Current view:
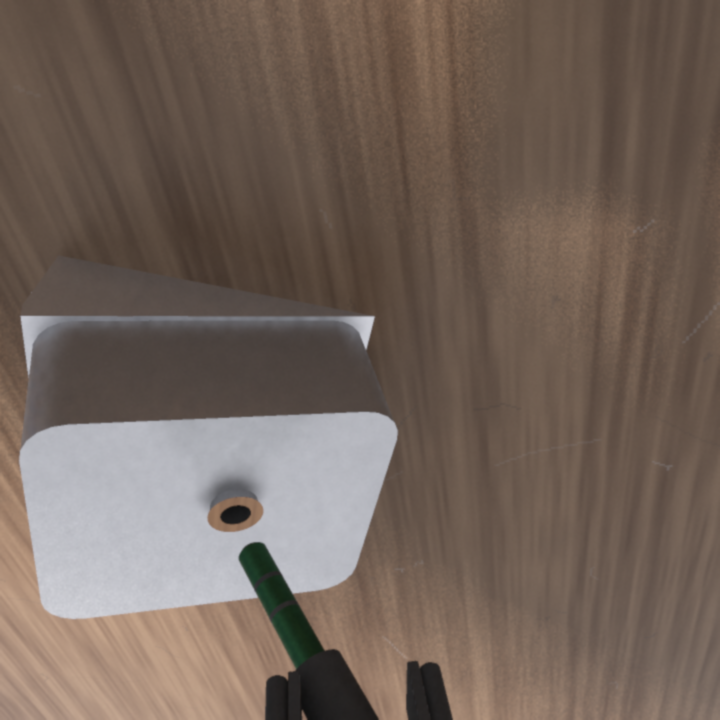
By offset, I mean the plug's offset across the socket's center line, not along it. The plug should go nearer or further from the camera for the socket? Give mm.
Further, 2.8 mm.

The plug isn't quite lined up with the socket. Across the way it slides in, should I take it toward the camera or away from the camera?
away

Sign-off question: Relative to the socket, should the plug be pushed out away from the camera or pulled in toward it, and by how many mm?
Out away from the camera, 2.8 mm

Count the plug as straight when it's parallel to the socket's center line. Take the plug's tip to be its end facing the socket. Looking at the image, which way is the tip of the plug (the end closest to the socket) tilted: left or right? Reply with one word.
left

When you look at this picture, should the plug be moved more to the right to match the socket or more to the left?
left

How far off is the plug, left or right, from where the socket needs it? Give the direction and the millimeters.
2.0 mm right
